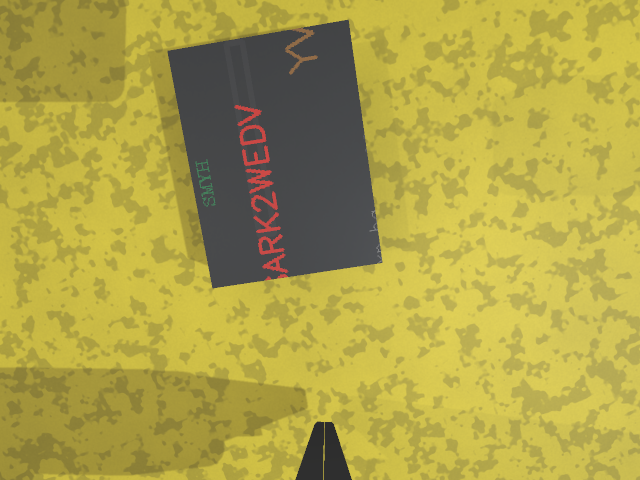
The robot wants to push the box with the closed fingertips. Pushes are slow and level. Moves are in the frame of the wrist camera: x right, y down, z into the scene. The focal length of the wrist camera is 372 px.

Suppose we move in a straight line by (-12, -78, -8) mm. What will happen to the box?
It slides along with almost no turn.

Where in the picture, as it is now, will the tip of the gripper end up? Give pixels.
(284, 188)

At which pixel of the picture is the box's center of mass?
(281, 163)

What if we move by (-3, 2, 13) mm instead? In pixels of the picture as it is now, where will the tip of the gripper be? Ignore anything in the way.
(314, 417)
